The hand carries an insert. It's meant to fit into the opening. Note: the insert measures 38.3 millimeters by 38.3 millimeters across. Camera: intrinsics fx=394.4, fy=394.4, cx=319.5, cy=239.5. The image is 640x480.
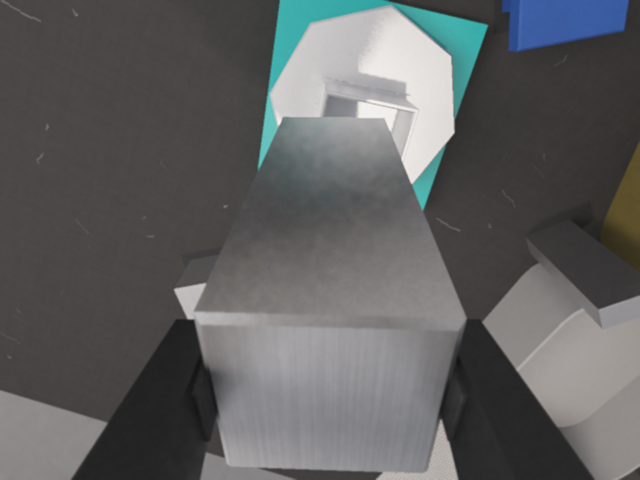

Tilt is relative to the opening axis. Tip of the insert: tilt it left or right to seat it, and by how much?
Left by 2.1°
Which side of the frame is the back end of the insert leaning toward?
Left
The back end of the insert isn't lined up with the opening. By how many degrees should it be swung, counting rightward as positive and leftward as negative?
+2.1°
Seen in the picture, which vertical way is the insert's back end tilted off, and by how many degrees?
Down, 3.4°
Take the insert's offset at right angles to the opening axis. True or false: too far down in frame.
False
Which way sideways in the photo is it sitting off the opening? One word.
left
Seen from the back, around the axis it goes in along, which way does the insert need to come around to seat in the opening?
Clockwise
